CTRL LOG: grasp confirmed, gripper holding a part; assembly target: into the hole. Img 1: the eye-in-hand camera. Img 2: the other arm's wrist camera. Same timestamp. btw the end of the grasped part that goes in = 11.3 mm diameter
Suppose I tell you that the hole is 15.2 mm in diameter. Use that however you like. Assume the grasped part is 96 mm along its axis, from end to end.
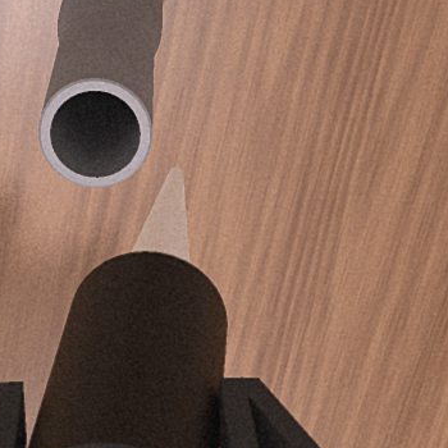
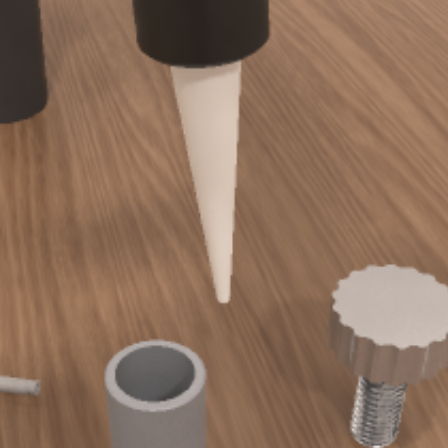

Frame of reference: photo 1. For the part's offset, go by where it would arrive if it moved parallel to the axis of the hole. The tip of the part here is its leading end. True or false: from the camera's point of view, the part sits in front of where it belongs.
False

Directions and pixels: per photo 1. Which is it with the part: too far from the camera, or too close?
Too far from the camera, 0.7 mm.

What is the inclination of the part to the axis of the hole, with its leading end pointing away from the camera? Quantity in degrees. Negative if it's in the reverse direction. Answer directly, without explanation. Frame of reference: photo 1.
-0.2

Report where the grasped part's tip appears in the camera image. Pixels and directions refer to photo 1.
(176, 173)

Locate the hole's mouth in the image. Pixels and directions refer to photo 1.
(95, 134)

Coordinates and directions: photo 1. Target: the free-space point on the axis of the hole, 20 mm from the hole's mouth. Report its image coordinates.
(89, 178)

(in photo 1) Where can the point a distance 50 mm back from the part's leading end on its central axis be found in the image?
(149, 316)

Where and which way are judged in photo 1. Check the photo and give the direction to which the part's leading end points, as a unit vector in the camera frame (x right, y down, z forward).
[0.11, -0.49, 0.87]

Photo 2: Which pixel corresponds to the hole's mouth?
(155, 372)

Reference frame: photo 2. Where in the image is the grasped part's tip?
(223, 298)

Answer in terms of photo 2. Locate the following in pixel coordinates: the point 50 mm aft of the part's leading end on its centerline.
(204, 46)

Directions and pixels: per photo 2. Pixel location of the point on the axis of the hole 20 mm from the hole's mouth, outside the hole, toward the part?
(150, 289)

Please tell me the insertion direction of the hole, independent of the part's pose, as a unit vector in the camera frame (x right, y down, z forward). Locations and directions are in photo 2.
[0.01, 0.75, 0.66]

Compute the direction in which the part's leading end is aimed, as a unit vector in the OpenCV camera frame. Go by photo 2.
[0.08, 0.73, 0.68]

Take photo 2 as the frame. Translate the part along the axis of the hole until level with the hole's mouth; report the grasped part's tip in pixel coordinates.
(222, 356)

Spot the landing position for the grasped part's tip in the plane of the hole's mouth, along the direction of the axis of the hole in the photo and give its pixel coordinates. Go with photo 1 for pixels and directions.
(175, 143)

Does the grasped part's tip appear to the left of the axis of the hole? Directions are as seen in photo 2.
No

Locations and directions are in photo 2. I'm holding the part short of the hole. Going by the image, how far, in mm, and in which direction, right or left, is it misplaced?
12.8 mm, right
